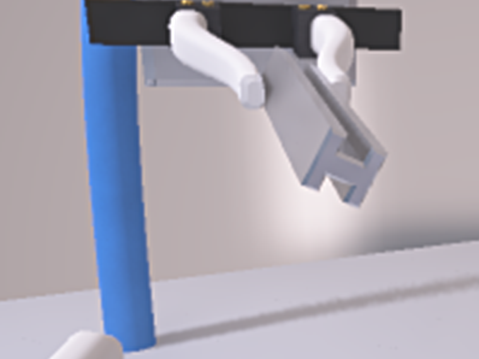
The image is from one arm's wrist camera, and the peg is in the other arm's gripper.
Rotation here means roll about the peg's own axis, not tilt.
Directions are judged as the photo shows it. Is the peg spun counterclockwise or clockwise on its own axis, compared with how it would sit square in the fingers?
Clockwise
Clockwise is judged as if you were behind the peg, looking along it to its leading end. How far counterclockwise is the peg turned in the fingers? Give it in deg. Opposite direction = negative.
26.5
